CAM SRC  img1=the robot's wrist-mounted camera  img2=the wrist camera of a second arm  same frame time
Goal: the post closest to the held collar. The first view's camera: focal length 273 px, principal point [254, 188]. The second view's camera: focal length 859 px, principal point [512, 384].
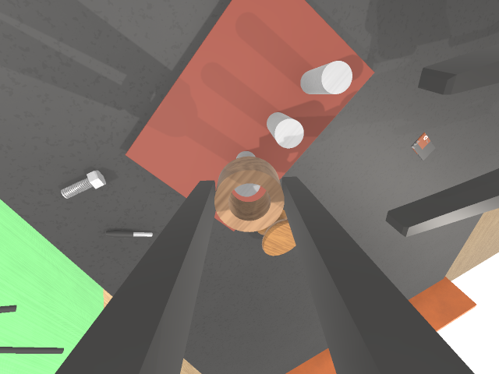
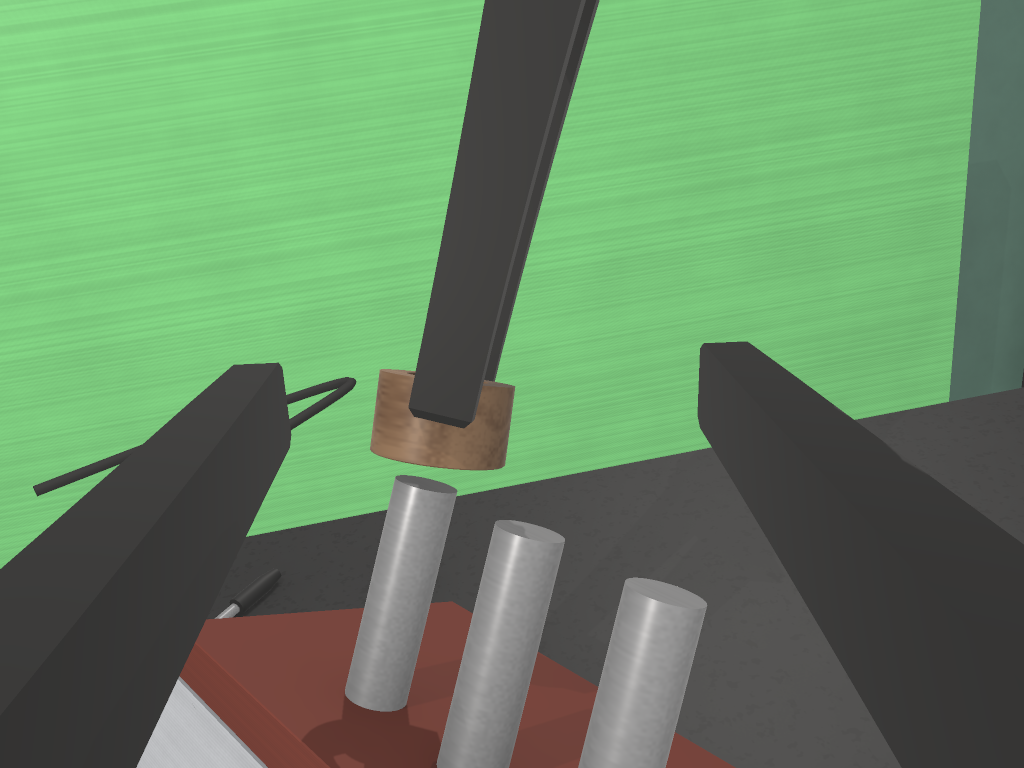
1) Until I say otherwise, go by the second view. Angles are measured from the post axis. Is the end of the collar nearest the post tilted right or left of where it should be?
right

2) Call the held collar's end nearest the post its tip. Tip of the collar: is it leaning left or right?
Right.

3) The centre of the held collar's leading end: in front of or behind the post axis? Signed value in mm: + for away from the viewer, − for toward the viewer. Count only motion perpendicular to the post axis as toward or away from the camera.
-1.2

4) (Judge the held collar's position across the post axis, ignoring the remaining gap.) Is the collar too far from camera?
No
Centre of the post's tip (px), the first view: [246, 183]
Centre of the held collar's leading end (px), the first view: [248, 185]
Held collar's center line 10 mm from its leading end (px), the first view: [249, 193]
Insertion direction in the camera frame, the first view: [-0.04, -0.33, 0.94]
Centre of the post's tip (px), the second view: [426, 484]
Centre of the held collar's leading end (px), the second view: [437, 457]
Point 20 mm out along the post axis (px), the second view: [445, 405]
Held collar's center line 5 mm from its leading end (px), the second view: [440, 437]
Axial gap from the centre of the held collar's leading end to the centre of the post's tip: 7.3 mm
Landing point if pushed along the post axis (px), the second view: [431, 486]
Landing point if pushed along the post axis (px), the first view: [248, 181]

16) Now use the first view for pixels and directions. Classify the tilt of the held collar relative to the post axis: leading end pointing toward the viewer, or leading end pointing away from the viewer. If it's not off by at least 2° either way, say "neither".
Toward
